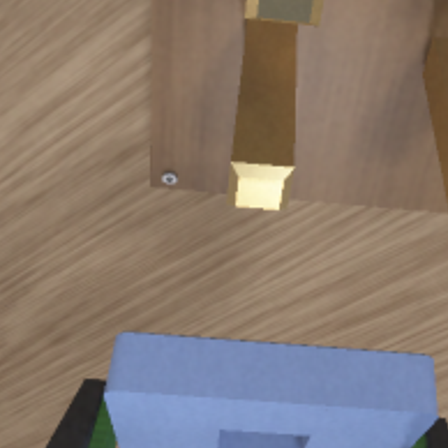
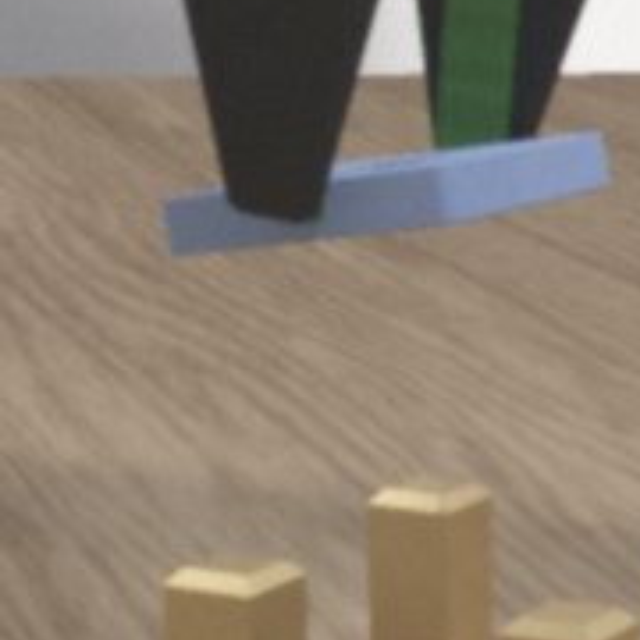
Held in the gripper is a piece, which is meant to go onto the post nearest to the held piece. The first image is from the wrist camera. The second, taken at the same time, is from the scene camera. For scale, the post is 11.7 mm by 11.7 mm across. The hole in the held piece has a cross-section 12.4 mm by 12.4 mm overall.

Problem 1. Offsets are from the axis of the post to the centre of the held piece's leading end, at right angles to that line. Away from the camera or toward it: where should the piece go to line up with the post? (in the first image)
Toward it
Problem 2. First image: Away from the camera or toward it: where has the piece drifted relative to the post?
Away from it
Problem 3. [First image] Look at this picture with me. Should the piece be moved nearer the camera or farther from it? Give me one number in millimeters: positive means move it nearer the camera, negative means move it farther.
+3 mm
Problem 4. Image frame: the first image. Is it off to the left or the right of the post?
right
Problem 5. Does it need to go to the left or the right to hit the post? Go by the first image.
left
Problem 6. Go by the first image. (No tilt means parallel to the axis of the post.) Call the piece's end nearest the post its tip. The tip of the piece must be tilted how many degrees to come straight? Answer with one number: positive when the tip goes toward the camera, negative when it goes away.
-11°
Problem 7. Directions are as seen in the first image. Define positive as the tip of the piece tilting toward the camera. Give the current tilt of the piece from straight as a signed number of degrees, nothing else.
11
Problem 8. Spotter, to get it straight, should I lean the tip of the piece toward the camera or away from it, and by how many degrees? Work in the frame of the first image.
Away from the camera, 11°
